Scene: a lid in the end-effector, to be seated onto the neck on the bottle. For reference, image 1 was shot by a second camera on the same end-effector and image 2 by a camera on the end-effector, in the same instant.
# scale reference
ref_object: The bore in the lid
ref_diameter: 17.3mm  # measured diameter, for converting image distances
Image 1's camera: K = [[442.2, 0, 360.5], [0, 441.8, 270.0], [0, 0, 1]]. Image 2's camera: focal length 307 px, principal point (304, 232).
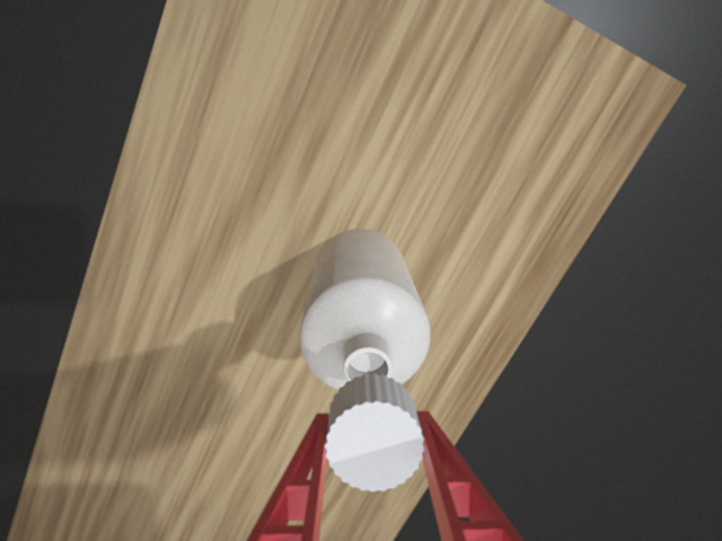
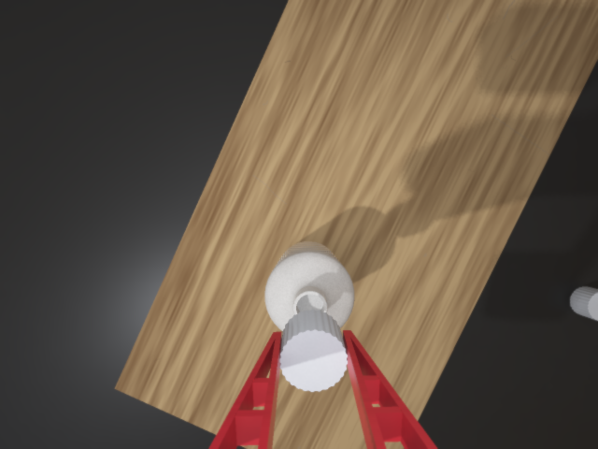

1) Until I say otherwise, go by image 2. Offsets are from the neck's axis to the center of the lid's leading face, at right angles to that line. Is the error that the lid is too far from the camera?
Yes

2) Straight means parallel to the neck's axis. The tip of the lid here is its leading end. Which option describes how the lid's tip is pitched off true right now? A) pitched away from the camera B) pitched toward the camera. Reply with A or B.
B
